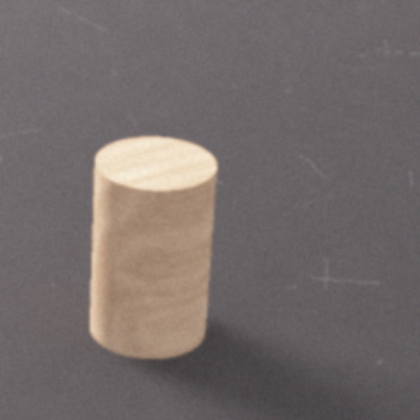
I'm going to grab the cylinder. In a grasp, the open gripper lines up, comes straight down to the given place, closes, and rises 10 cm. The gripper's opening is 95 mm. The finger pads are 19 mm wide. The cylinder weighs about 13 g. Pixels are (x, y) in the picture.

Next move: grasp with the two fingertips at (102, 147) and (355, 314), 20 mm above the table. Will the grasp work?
No
